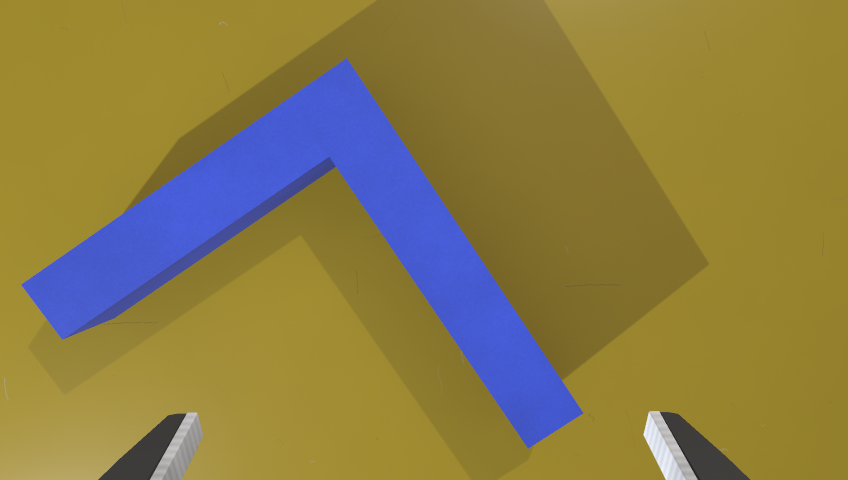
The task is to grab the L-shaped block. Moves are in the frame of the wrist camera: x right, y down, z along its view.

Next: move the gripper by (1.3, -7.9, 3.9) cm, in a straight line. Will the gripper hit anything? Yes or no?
No

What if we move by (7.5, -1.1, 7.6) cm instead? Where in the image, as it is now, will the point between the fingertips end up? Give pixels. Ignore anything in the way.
(627, 321)

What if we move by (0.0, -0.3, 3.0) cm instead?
(423, 375)

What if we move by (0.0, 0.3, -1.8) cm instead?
(423, 471)

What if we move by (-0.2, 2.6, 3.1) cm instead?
(415, 477)

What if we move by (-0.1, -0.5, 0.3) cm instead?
(420, 397)

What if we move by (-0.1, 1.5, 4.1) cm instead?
(421, 426)
